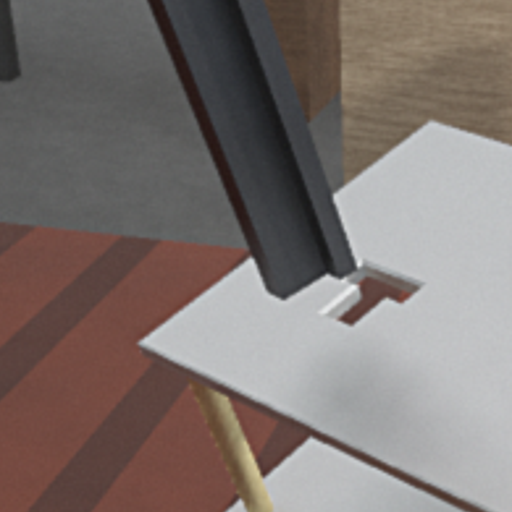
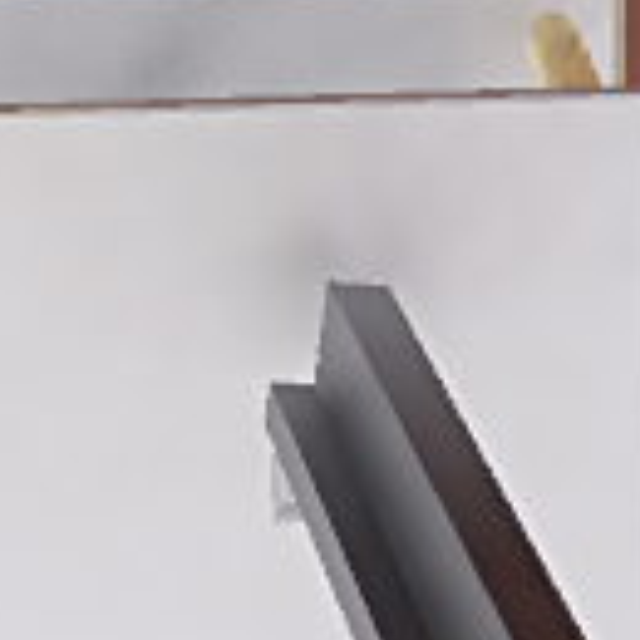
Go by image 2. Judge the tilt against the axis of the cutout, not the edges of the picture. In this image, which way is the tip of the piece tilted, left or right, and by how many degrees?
Left, 8 degrees
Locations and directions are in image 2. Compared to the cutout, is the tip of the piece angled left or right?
Left.
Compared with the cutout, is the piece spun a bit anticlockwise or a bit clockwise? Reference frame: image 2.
clockwise
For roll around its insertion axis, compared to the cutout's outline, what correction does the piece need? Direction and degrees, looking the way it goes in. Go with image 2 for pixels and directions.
Counterclockwise 9°
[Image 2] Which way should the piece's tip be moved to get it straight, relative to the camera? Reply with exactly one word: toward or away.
away
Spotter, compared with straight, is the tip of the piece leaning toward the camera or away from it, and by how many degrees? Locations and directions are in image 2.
Toward the camera, 3°
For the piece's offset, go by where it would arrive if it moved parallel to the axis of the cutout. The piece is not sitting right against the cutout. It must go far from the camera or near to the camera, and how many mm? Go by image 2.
Far from the camera, by 10.7 mm.
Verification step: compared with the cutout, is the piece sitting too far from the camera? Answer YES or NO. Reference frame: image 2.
NO
